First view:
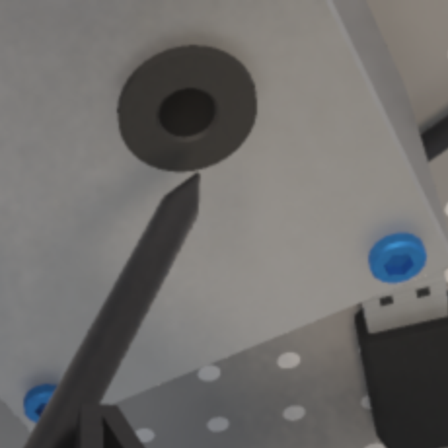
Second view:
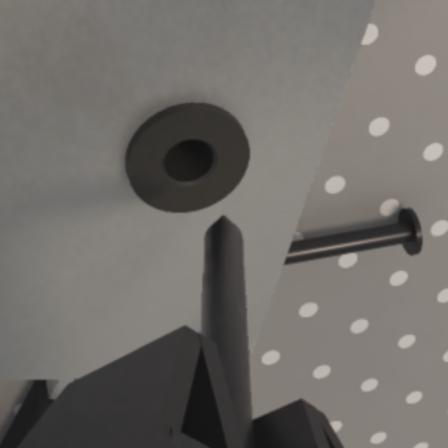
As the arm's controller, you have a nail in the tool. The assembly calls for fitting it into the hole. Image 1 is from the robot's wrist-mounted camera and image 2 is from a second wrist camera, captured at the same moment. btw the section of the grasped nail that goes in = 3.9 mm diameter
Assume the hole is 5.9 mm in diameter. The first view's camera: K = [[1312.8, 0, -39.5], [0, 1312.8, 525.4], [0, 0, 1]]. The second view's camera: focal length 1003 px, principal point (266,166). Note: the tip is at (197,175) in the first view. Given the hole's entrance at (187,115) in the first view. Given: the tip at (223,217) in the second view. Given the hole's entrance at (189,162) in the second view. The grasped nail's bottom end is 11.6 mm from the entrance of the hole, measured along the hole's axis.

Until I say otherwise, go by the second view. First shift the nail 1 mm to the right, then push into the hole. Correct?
No. That move goes the wrong way. Tilt the nail's rear end 8° to the right and 20° away from the viewer, pivoting on its tip. Shift the nail 1 mm to the left. Then push it straight in.
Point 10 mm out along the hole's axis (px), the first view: (194,175)
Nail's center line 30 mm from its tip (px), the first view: (90,372)
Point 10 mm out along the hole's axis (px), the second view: (211,215)
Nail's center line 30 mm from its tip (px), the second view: (224,363)
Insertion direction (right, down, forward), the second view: [-0.29, -0.57, 0.77]
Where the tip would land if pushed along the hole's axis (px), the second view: (197,156)
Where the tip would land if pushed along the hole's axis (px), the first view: (189,105)
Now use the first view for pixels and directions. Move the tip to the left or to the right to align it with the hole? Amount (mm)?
0 mm
